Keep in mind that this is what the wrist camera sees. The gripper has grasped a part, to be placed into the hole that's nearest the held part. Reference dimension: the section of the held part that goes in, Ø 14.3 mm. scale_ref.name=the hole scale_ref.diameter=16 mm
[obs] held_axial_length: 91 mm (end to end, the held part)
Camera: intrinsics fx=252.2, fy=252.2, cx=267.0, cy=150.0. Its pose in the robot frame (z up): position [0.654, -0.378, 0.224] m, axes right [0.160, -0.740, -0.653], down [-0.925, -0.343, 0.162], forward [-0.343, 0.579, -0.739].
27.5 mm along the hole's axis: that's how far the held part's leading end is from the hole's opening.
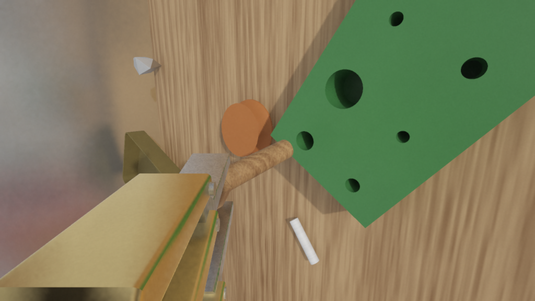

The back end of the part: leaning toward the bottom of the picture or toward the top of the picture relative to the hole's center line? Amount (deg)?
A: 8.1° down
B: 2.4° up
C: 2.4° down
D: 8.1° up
C
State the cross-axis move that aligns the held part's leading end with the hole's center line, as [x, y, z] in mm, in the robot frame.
[0.6, -1.1, -0.1]
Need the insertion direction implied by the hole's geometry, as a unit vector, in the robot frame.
[0.04, 0.10, -0.99]
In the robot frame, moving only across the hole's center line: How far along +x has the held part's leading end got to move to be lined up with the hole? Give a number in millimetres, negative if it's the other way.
0.6
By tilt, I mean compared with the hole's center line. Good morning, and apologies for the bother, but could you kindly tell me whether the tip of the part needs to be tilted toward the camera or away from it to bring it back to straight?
Away
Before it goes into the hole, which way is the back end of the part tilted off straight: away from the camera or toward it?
The back end is tilted 9.1° away from the camera.
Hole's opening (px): x=304, y=140
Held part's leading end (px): x=285, y=148
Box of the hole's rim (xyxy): [296, 131, 313, 150]
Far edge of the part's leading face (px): x=279, y=151
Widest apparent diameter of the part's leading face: 19 px
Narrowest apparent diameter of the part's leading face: 14 px
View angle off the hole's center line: 30.5°
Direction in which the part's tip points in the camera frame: [0.67, -0.32, 0.67]
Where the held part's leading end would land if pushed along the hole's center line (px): x=303, y=141
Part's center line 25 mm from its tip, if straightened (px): x=265, y=157
